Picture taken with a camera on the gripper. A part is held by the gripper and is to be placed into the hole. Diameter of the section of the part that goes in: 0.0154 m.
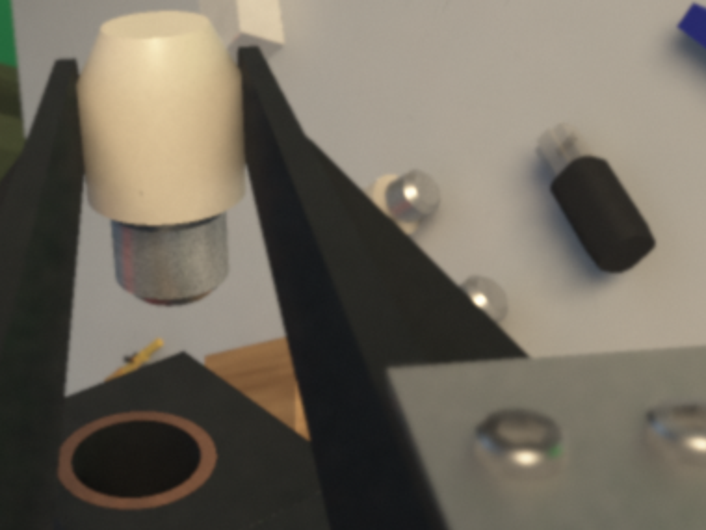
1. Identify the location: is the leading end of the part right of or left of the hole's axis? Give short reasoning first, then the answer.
Tip at [173, 287], hole at [136, 457]
Gap along the axis ≈ 10.3 mm
Pushed straight in, it lands at [176, 354]
Its miss has a component of 45.5 px right
Scale that way ≈ 7.78 px/mm
Offset = 45.5 / 7.78 = 5.8 mm
Answer: right
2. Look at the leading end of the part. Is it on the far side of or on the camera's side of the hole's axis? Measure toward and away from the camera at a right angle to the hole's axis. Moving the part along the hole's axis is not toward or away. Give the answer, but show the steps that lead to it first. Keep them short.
Tip at [173, 287], hole at [136, 457]
Gap along the axis ≈ 10.3 mm
Pushed straight in, it lands at [176, 354]
Its miss has a component of 100.0 px away from the camera
Scale that way ≈ 4.33 px/mm
Offset = 100.0 / 4.33 = 23.1 mm
Answer: far side
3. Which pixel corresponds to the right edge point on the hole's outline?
[201, 453]
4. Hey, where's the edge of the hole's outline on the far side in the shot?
[135, 420]
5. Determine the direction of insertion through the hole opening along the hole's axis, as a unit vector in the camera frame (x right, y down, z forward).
[0.04, 0.94, 0.34]
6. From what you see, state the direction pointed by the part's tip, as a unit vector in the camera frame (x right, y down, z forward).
[0.06, 0.94, 0.34]
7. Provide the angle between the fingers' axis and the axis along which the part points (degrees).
90 deg
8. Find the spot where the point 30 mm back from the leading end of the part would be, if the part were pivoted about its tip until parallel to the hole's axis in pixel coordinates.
[163, 74]
